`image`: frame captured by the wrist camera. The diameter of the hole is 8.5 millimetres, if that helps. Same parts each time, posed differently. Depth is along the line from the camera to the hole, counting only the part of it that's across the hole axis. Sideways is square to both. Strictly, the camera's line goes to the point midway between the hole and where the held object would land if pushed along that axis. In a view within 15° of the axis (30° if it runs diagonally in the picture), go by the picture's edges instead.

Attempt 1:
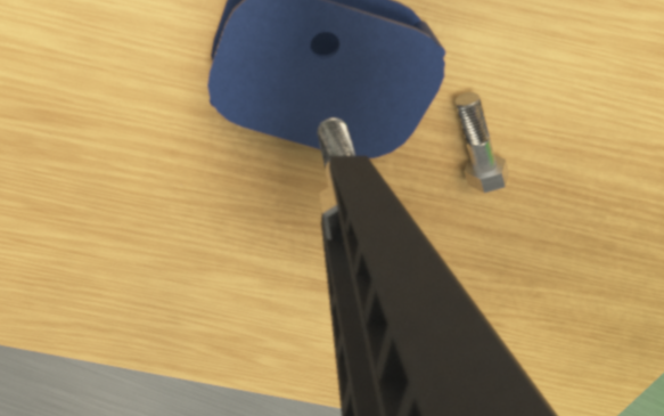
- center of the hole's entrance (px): [324, 45]

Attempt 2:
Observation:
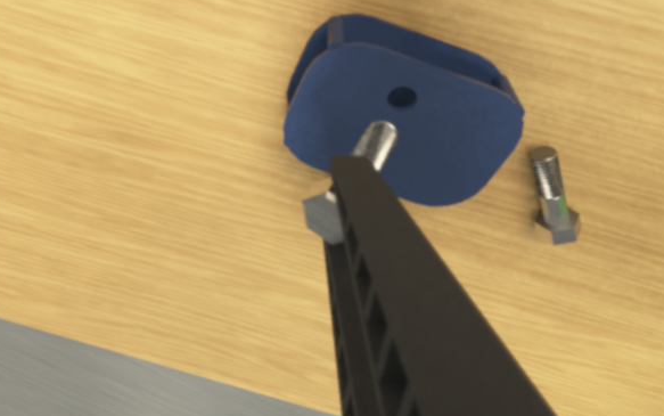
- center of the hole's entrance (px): [402, 98]

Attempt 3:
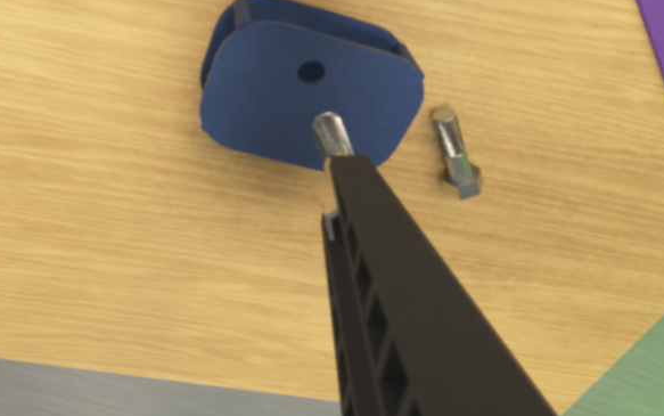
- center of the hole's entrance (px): [311, 73]

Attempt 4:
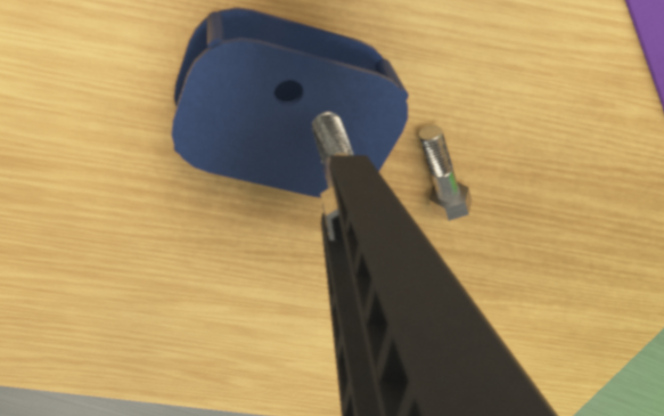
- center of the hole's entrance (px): [288, 92]

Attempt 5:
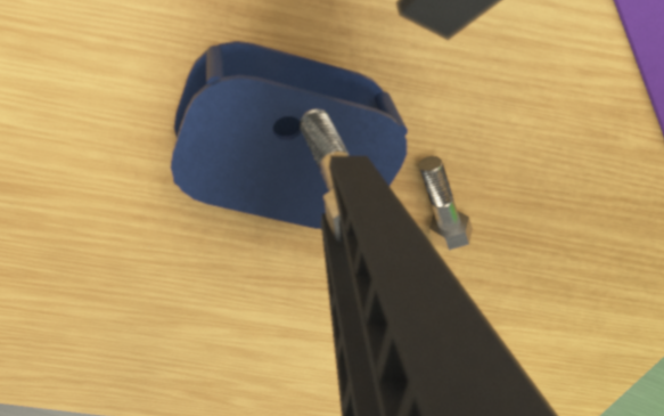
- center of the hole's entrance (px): [287, 128]

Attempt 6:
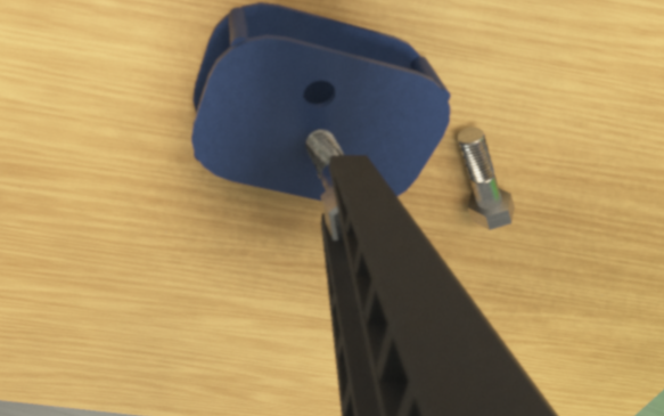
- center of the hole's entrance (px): [319, 94]

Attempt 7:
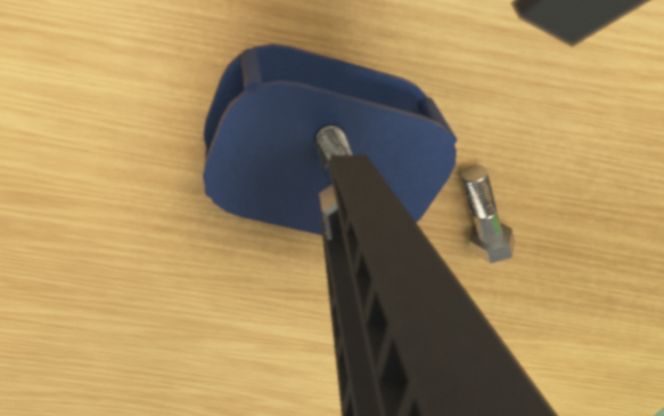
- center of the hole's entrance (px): [329, 137]

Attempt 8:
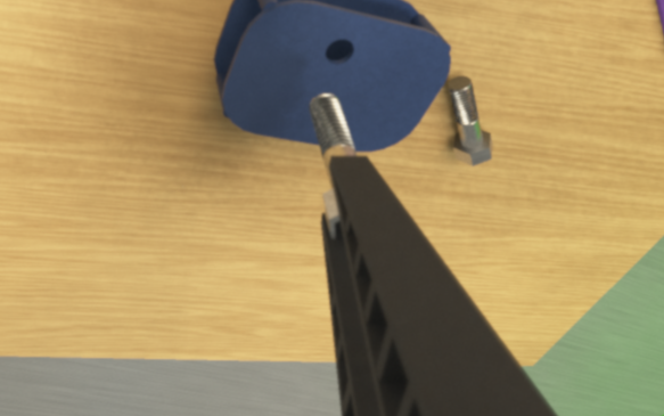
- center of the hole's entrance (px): [339, 51]
